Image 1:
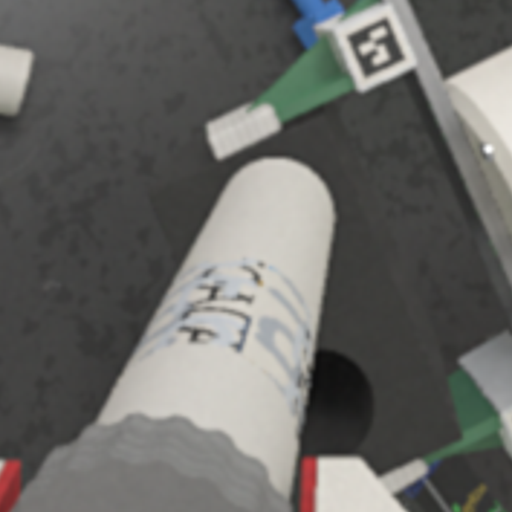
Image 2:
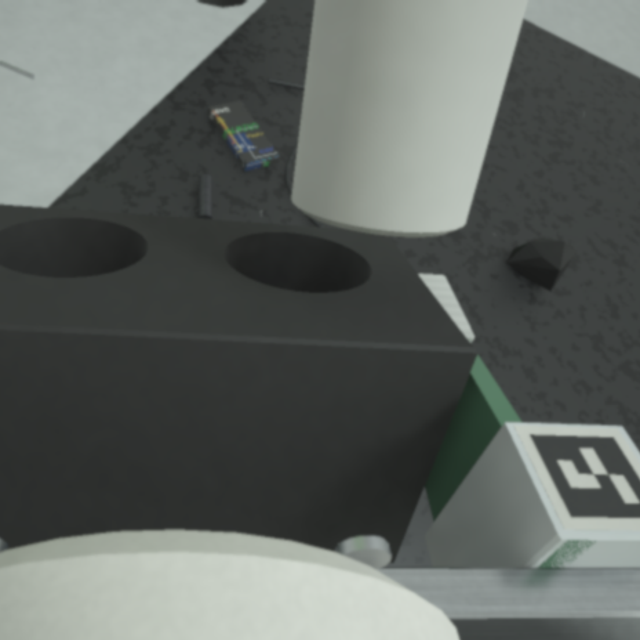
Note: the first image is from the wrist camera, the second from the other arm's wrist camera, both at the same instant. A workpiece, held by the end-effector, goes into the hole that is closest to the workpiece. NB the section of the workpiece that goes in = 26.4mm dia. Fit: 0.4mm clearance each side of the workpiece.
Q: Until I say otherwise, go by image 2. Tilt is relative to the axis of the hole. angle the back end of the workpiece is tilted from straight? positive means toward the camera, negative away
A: -4°
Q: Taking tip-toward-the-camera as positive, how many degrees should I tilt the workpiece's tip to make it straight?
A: -4 degrees
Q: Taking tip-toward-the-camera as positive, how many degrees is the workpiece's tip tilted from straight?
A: 4 degrees
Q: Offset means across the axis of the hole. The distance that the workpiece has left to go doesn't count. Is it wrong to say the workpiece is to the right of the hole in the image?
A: No
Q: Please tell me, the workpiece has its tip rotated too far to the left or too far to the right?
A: Too far to the right.
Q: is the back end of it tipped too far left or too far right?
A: left
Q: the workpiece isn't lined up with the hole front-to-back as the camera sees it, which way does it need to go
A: back, away from the camera
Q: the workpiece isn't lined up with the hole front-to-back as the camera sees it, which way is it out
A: forward, toward the camera
